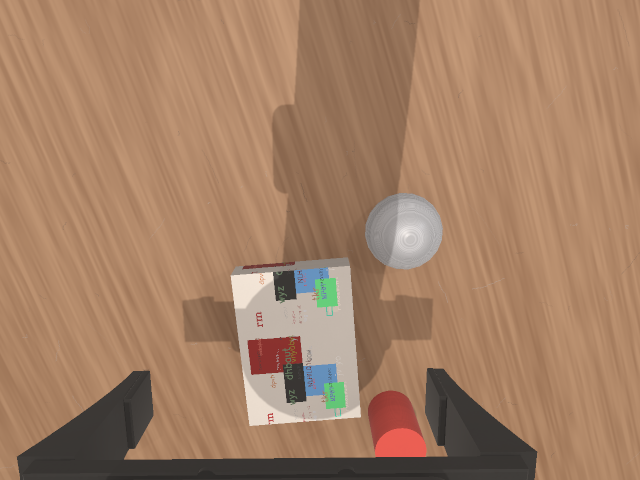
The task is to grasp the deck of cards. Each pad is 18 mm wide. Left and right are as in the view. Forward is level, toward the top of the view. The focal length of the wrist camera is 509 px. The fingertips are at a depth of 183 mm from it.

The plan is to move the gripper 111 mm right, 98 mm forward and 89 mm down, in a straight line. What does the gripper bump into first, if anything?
Nothing
